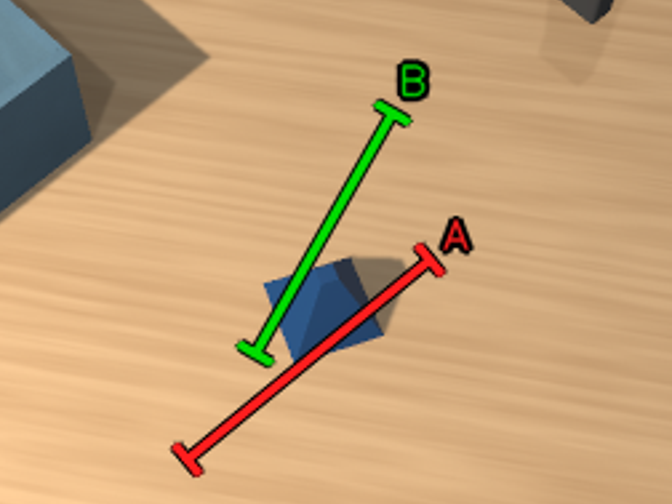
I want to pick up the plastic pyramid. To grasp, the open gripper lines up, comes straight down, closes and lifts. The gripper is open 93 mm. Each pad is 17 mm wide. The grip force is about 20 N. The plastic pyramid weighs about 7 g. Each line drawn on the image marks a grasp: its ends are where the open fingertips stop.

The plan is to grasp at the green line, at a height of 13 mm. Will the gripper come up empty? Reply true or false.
true
